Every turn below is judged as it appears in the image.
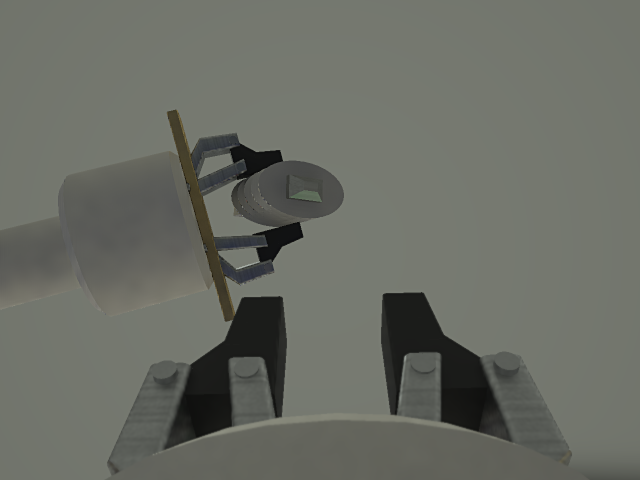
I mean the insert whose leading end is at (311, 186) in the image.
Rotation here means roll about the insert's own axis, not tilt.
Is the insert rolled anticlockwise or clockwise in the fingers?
Clockwise
